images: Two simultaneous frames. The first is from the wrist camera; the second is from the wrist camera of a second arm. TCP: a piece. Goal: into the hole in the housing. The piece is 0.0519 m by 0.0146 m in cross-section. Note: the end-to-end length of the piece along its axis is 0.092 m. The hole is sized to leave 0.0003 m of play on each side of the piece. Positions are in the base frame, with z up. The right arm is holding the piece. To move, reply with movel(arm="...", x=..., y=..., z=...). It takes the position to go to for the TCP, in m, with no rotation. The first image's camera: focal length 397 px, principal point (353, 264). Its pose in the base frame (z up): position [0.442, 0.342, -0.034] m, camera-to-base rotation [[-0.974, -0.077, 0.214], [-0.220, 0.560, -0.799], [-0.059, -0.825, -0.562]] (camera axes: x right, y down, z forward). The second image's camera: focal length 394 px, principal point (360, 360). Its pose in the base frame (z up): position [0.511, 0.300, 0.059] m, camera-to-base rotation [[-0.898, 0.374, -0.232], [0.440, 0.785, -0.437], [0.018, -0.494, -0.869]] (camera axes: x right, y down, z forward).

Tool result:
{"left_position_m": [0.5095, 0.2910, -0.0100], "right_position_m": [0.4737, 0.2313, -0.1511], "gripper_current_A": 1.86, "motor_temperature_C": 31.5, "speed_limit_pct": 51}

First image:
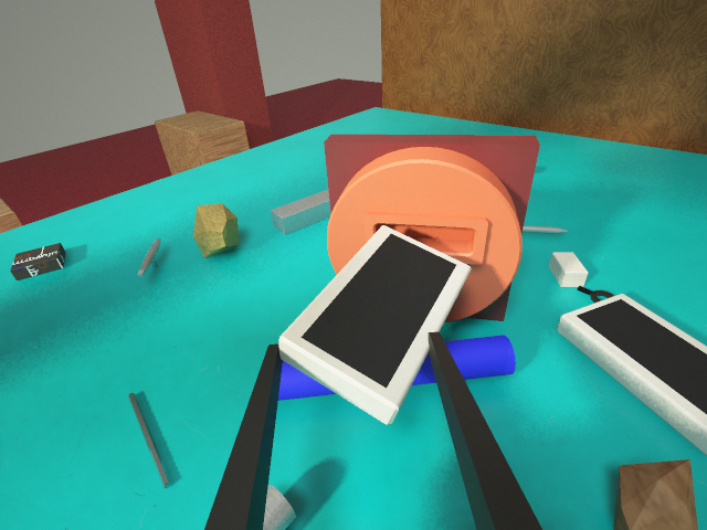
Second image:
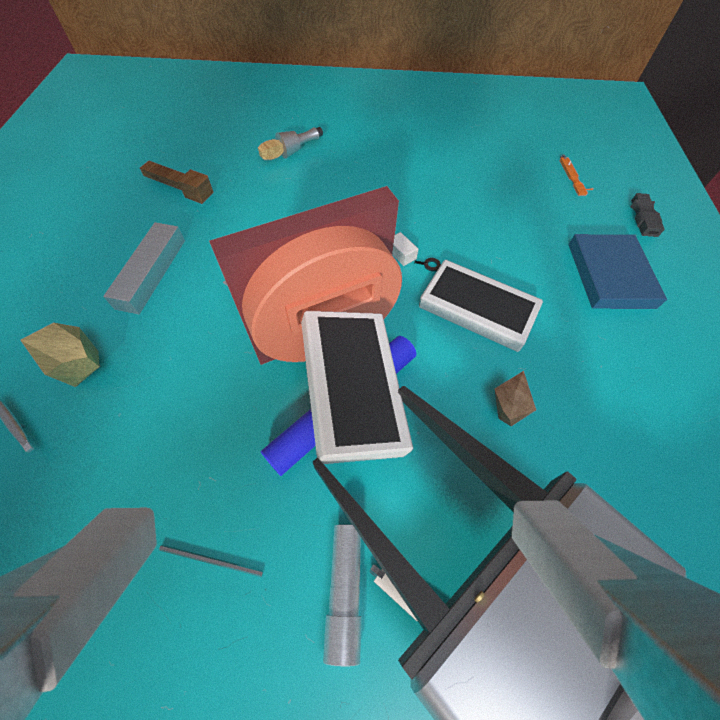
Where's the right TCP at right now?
[0.4737, 0.2313, -0.1511]

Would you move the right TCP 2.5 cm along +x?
movel(arm="right", x=0.4987, y=0.2313, z=-0.1511)

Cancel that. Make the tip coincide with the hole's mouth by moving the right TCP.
movel(arm="right", x=0.4742, y=0.2240, z=-0.1466)
